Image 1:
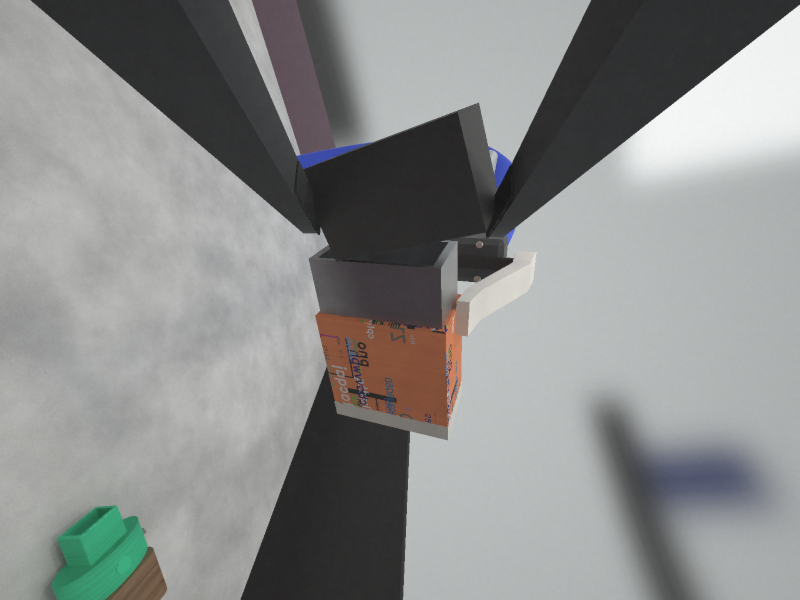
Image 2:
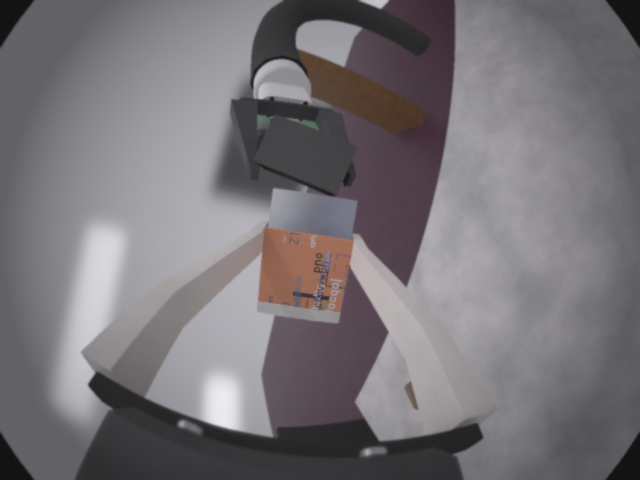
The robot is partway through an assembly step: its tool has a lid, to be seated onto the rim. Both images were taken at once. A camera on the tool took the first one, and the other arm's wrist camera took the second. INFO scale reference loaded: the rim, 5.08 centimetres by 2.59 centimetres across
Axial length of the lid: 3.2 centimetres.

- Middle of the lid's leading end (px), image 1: (417, 232)
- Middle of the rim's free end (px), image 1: (384, 249)
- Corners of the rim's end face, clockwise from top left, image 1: (308, 258), (341, 235), (457, 241), (440, 268)
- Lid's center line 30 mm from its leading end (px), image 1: (388, 145)
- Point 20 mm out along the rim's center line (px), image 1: (378, 196)
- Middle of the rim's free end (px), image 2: (315, 194)
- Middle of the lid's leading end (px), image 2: (296, 180)
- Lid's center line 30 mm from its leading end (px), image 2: (314, 139)
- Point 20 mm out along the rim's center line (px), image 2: (320, 164)
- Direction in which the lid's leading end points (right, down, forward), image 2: [-0.39, 0.91, 0.11]
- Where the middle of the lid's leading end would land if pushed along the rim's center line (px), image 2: (294, 191)
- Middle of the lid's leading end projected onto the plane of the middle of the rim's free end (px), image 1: (418, 252)
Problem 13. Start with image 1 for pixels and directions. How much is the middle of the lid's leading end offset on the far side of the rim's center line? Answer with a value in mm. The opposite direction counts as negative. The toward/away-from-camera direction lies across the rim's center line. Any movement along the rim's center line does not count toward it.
-5
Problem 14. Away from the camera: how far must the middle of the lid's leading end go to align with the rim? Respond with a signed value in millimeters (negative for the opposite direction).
5
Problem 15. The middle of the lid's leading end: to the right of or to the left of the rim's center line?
Right
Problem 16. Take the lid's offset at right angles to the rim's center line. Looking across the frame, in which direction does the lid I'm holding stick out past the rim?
To the right.
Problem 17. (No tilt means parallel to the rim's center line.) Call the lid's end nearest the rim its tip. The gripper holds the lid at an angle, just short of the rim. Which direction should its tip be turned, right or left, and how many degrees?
Left, 14 degrees
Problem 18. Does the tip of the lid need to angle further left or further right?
Further left
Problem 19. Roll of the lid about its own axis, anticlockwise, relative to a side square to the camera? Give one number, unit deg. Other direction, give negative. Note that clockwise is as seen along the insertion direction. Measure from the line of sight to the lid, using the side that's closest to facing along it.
-24
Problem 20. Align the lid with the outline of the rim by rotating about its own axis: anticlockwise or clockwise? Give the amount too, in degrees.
Anticlockwise, 1°
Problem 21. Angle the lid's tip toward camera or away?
away
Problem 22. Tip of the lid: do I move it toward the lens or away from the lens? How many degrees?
Away from the lens, 3°
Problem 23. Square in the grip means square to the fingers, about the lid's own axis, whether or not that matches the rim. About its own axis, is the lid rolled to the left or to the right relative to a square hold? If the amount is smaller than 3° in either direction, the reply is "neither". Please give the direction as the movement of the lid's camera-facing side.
Left
